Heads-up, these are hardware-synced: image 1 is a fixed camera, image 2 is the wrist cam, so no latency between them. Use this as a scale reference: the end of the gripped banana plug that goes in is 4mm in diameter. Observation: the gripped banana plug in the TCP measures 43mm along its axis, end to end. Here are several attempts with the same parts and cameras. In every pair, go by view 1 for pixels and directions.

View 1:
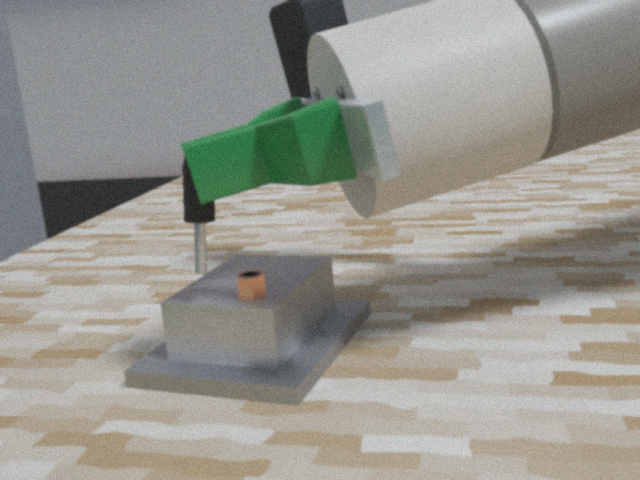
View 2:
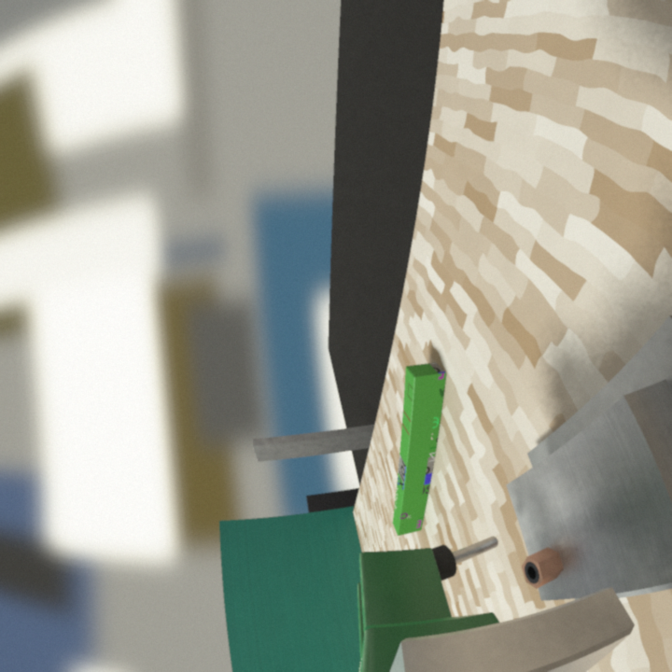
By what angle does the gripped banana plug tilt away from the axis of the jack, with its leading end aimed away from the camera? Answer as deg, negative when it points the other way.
-3
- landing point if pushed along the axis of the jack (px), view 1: [202, 282]
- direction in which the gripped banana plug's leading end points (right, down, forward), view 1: [0.00, 0.98, 0.19]

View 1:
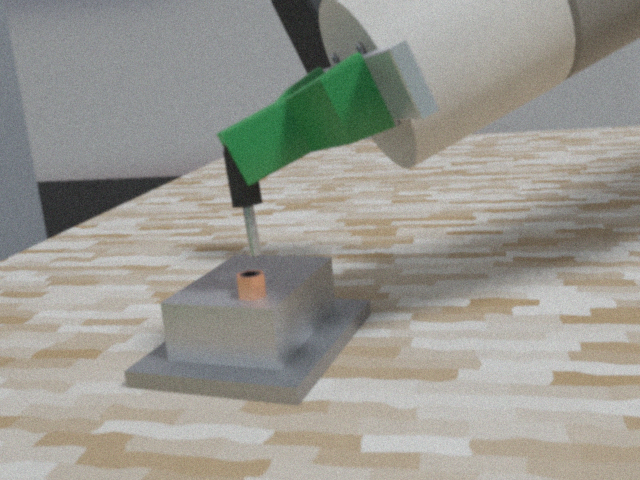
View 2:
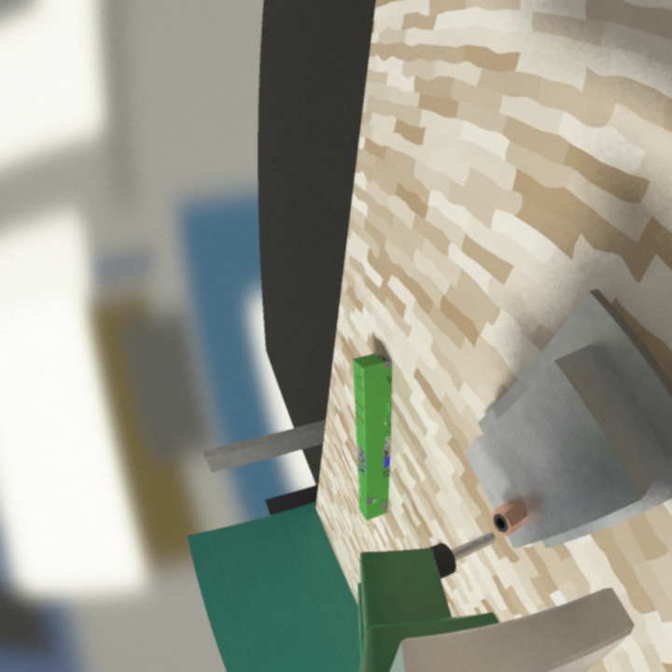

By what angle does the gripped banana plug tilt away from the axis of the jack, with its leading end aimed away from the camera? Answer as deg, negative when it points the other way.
-5
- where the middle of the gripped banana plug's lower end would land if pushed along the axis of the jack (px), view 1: [258, 273]
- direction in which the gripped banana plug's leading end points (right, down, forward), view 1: [0.15, 0.97, 0.17]

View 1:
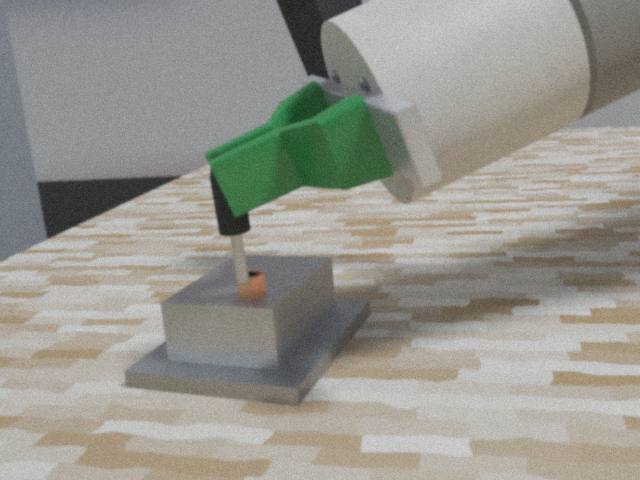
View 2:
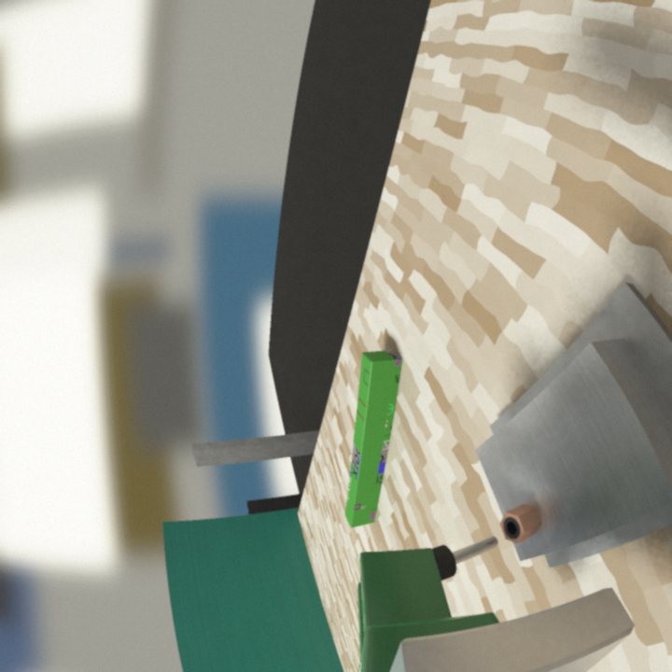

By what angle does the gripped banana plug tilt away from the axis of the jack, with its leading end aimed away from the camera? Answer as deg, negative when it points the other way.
3
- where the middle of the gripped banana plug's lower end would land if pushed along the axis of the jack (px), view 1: [243, 283]
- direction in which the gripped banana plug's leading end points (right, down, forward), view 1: [0.13, 0.95, 0.30]

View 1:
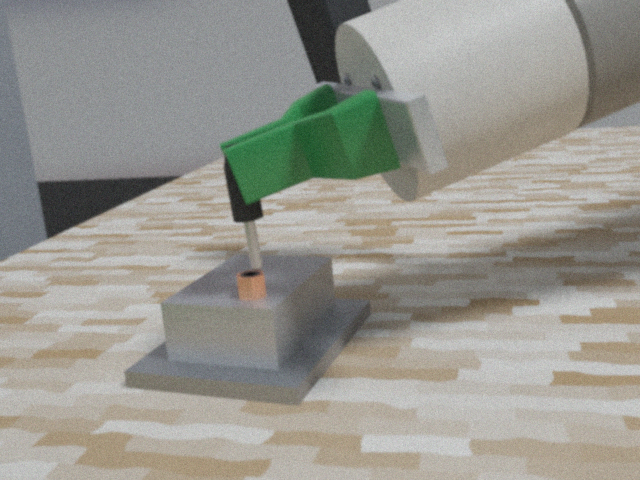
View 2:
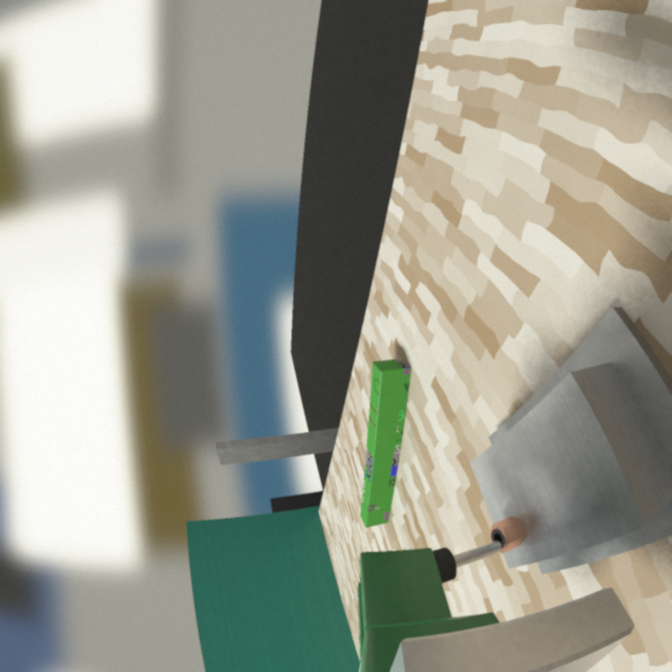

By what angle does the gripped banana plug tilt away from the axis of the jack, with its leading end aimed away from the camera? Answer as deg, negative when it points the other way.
1
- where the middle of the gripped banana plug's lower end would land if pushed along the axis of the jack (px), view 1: [258, 272]
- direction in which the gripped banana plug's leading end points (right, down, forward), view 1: [0.15, 0.95, 0.27]

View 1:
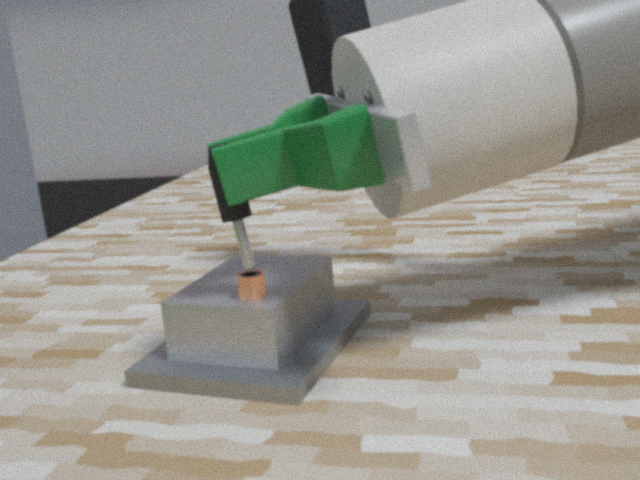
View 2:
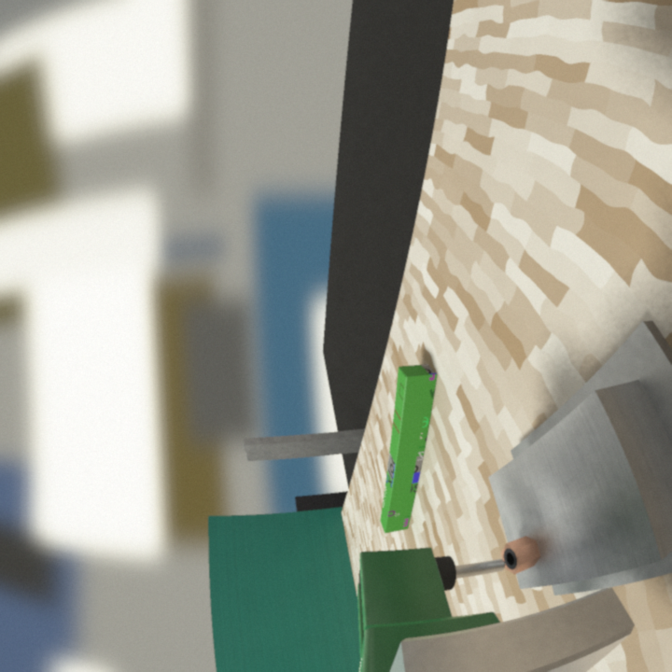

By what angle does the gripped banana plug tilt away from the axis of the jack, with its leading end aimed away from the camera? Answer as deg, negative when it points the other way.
-4
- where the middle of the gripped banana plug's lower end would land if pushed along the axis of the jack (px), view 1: [251, 275]
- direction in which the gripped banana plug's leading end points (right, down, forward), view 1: [0.23, 0.95, 0.19]
